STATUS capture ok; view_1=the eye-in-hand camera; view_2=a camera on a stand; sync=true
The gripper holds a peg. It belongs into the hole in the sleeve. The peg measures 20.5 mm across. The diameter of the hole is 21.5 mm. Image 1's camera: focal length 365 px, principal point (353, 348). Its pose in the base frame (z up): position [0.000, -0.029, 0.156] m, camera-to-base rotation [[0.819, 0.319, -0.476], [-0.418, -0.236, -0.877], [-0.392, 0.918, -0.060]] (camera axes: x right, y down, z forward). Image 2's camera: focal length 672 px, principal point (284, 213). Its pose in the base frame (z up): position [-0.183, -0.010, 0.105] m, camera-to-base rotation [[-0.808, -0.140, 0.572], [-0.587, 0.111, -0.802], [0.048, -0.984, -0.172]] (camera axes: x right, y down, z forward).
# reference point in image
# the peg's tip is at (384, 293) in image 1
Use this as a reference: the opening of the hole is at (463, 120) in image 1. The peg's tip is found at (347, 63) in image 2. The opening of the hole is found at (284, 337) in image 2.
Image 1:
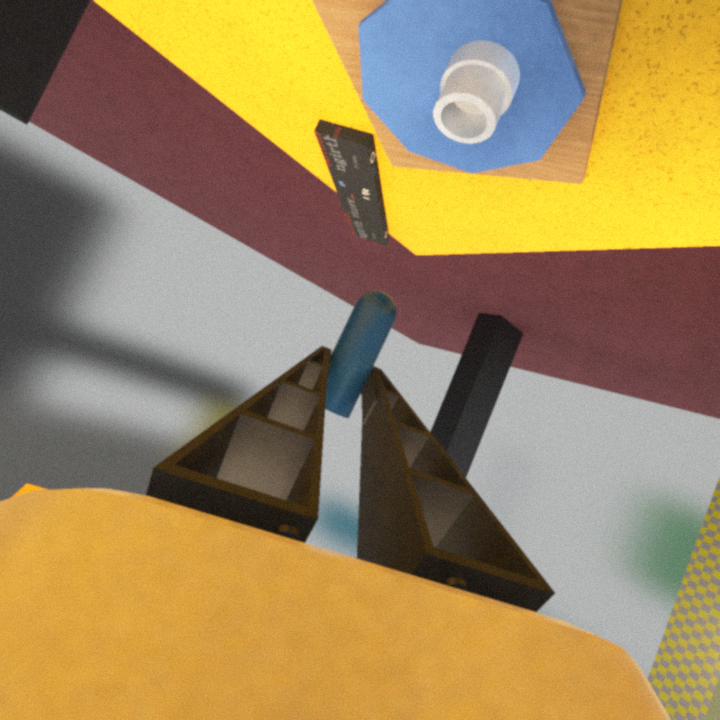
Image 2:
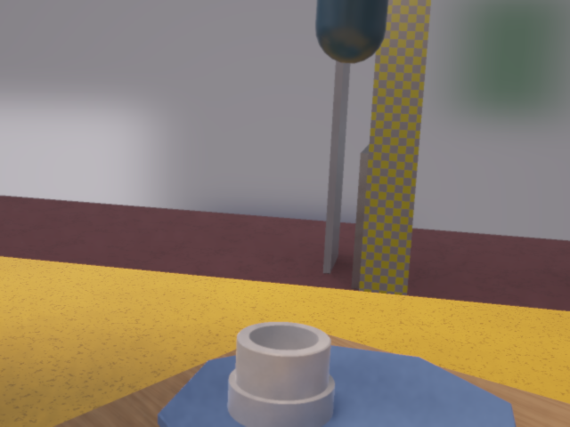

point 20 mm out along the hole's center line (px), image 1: (446, 160)
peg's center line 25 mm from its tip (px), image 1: (361, 340)
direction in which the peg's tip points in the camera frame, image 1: [0.43, -0.90, 0.07]
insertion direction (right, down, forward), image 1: [0.39, -0.92, 0.06]
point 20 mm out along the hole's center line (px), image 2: (287, 273)
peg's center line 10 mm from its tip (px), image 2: (350, 27)
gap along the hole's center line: 83.0 mm
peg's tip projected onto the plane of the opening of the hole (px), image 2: (330, 333)
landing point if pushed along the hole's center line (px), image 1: (449, 140)

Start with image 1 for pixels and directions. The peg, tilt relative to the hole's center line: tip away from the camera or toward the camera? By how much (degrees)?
1 deg away

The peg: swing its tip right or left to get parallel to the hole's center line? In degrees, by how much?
2 deg left

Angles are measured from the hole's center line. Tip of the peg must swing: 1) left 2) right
1

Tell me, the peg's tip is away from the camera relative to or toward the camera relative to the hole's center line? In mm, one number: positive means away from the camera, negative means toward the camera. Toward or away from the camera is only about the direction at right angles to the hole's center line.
15.2

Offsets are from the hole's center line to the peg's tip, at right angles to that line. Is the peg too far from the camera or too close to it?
Too far from the camera, by 15.2 mm.

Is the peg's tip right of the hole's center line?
no

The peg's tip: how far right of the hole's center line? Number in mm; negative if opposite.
-2.4

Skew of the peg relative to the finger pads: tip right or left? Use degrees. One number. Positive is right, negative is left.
4
